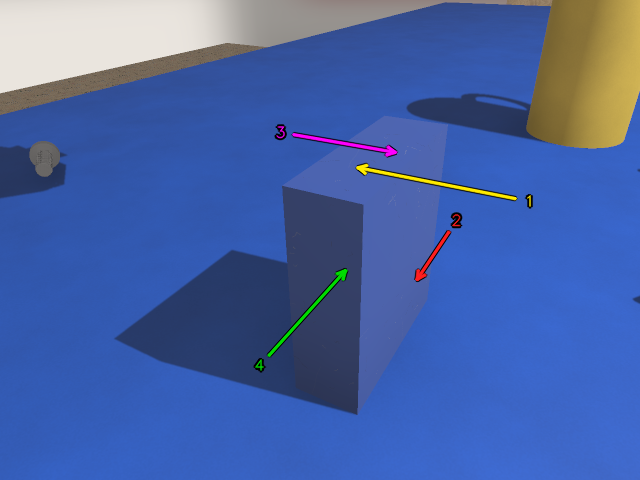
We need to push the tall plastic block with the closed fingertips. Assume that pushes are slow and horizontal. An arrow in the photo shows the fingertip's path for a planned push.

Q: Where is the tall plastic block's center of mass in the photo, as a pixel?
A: (371, 256)
